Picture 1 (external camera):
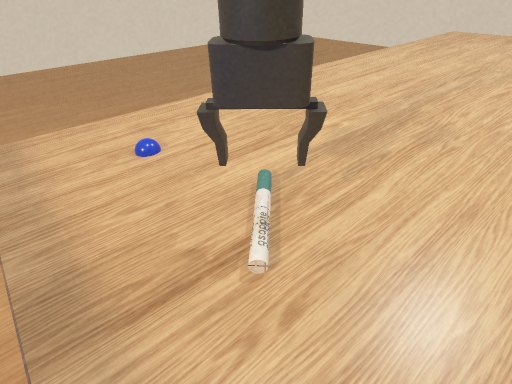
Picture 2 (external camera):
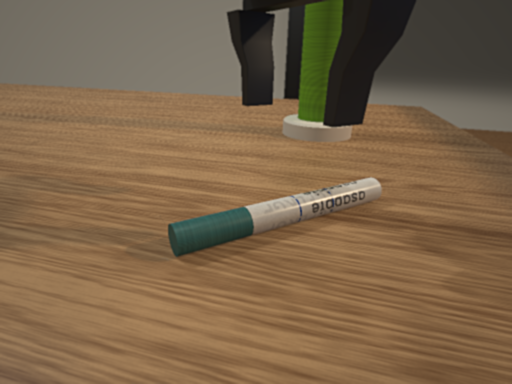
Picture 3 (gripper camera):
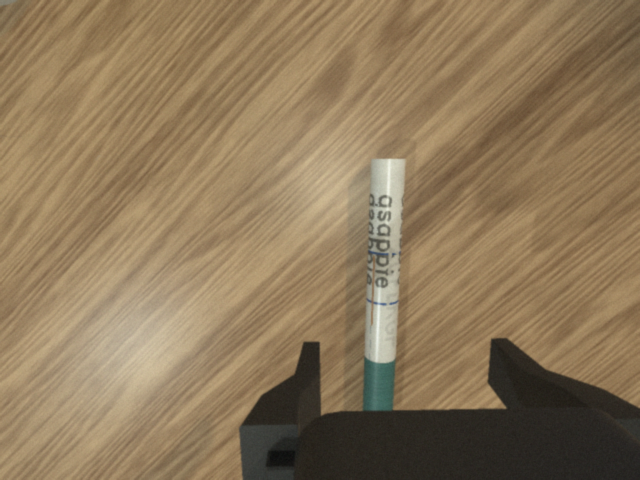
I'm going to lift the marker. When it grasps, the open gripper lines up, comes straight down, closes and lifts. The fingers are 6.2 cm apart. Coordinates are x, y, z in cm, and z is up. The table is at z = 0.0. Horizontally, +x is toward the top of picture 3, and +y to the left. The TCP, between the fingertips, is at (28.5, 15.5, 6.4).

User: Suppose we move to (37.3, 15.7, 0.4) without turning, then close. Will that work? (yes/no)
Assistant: no
